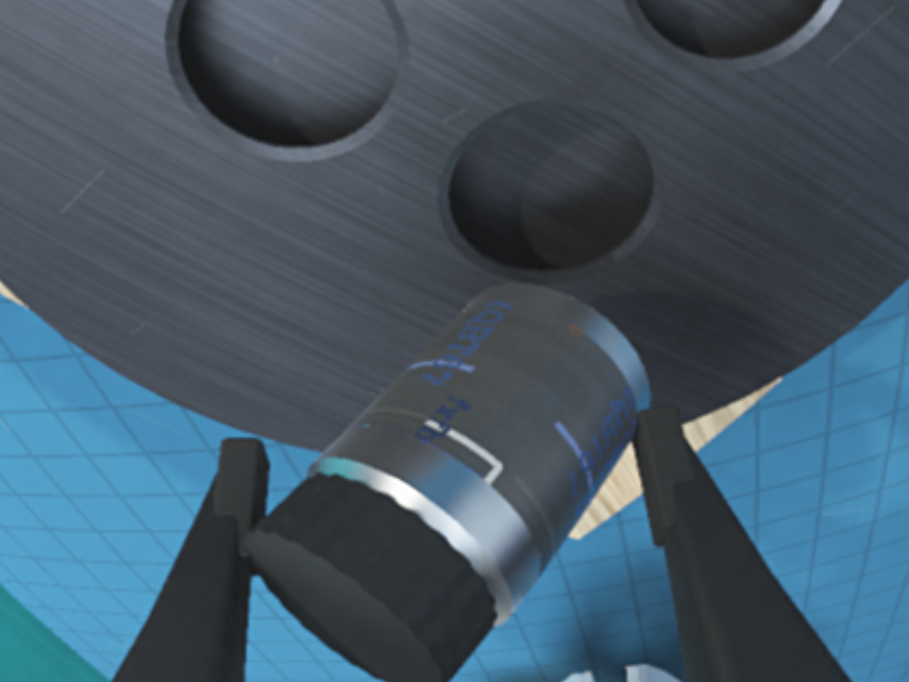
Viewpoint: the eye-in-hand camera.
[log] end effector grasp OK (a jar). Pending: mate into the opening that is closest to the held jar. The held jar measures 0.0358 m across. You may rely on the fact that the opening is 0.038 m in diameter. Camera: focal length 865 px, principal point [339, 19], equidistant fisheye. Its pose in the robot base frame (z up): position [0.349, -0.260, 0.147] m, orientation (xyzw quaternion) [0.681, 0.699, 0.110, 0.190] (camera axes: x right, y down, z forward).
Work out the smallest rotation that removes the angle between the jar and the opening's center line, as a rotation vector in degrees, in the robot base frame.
[-33, -4, 0]
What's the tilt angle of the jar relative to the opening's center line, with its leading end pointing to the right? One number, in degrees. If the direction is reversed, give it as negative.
33
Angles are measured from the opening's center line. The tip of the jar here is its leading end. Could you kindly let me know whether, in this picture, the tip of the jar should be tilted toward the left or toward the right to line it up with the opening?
The tip should be tilted toward the left.
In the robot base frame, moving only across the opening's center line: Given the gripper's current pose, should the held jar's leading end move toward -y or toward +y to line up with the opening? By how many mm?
1.0 mm -y
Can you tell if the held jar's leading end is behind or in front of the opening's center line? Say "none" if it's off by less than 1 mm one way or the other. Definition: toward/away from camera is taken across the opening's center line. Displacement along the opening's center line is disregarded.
Behind
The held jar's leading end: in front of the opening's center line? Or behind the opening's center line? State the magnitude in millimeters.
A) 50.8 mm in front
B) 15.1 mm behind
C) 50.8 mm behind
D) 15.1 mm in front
B
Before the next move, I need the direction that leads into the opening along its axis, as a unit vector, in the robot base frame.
[0.00, 0.00, -1.00]
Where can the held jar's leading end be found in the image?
[558, 360]
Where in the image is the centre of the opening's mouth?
[552, 198]
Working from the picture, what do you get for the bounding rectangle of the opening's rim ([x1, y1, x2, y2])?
[448, 108, 655, 276]
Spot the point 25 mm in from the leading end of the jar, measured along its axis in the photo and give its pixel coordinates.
[476, 463]
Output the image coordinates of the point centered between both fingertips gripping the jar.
[451, 443]
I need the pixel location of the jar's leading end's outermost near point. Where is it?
[552, 289]
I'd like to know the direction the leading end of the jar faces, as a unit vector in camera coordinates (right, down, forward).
[0.64, -0.38, 0.67]
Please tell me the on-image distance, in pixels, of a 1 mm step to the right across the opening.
5.5
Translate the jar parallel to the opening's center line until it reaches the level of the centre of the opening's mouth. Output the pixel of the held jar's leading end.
[546, 263]
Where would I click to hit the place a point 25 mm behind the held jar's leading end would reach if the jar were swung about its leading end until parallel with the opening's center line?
[569, 480]
